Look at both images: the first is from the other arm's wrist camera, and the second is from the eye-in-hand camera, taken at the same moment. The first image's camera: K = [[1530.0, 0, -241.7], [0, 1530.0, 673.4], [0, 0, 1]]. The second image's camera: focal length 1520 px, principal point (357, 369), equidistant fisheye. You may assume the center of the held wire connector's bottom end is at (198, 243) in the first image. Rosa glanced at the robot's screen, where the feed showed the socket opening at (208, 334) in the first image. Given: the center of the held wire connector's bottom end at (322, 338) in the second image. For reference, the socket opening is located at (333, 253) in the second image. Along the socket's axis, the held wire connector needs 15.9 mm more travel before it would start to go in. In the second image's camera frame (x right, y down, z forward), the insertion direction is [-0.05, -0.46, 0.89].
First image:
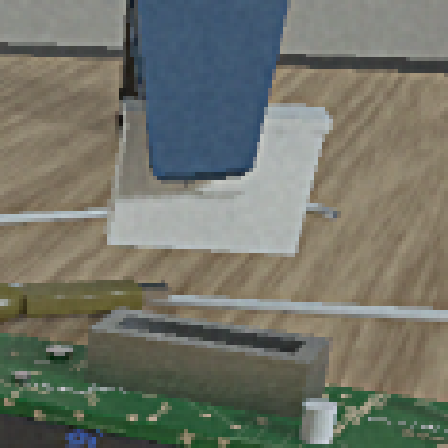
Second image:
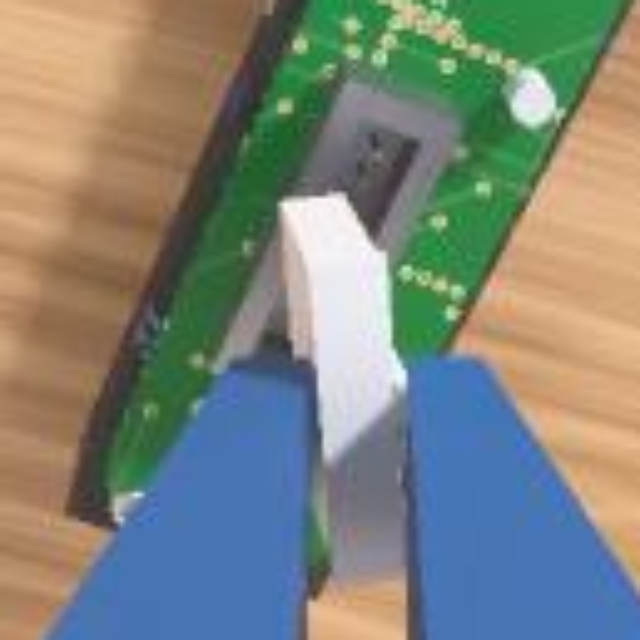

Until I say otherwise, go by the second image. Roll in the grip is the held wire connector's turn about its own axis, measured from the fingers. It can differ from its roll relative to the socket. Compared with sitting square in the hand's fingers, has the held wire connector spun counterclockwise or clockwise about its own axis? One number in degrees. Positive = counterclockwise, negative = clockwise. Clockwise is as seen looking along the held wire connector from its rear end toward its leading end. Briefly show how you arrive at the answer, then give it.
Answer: Across its leading end, its midline runs from (291, 342) to (352, 334)
Square in the fingers, that would run from (291, 340) to (353, 336)
So it's rolled about 4° counterclockwise
Answer: +4
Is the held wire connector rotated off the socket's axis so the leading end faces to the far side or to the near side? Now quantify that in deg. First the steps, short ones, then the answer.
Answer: Leading end at (322, 338)
20 mm back along its center line: (353, 416)
If it were straight, that would be at (328, 429)
The difference has a component of 10.8 px to the near side
At about 8.98 px/mm, that's 10.8 / 8.98 = 1.2 mm
Its rear end leans asin(1.2 / 20) = 3° that way, so its leading end points to the far side
Answer: 3 degrees to the far side
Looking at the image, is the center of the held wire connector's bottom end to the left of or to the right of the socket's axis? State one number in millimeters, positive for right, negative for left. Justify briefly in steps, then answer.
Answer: Leading end at (322, 338), socket at (333, 253)
Gap along the axis ≈ 15.9 mm
Pushed straight in, it lands at (318, 279)
Its miss has a component of 17.5 px left
Scale that way ≈ 8.56 px/mm
Offset = 17.5 / 8.56 = 2.0 mm
Answer: -2.0
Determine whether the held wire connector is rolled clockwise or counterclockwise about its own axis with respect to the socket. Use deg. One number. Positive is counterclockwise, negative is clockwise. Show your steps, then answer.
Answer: Across its leading end, its midline runs from (291, 342) to (352, 334)
Matched to the socket, that would run from (294, 329) to (350, 348)
So it's rolled about 28° counterclockwise
Answer: +28
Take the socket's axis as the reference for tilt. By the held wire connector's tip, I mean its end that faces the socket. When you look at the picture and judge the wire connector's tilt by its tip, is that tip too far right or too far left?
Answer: The tip is too far left.
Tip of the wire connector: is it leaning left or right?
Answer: Left.
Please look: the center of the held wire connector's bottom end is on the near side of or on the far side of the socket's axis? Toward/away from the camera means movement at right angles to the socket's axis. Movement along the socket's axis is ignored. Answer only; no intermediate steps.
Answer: far side
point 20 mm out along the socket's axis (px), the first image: (221, 222)
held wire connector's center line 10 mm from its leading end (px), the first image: (209, 188)
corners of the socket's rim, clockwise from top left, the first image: (114, 326), (129, 315), (306, 341), (294, 353)
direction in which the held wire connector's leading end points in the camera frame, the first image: [-0.02, 0.79, 0.62]
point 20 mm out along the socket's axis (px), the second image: (340, 327)
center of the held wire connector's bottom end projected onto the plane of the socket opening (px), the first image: (188, 330)
